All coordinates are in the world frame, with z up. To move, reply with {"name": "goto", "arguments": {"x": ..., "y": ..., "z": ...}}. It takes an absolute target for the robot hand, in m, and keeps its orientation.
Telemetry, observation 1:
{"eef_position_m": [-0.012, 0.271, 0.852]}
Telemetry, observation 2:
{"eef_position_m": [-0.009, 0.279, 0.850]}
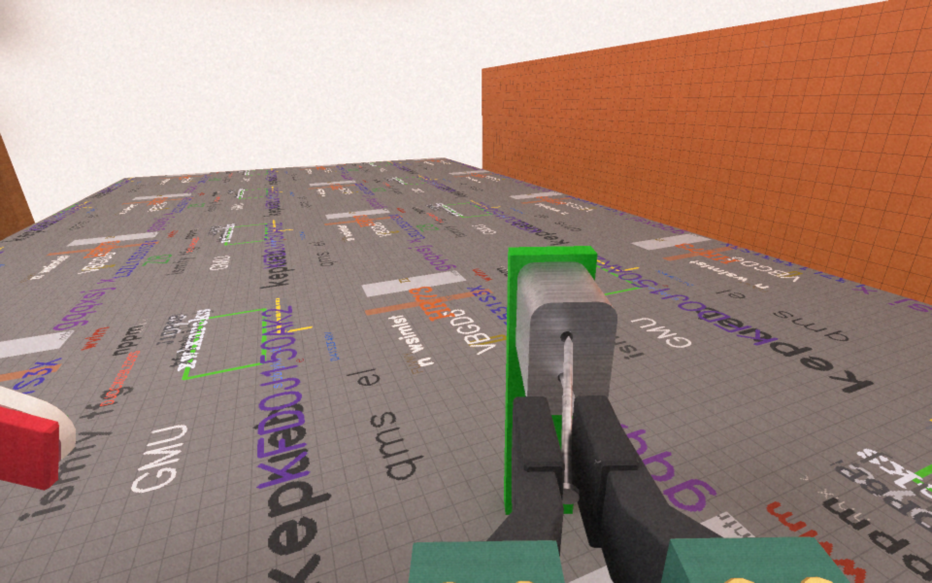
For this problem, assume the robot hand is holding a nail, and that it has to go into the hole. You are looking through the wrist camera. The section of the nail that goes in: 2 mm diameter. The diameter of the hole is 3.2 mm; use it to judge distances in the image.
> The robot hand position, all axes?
[-0.009, 0.279, 0.850]
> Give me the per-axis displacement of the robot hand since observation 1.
[0.003, 0.008, -0.002]
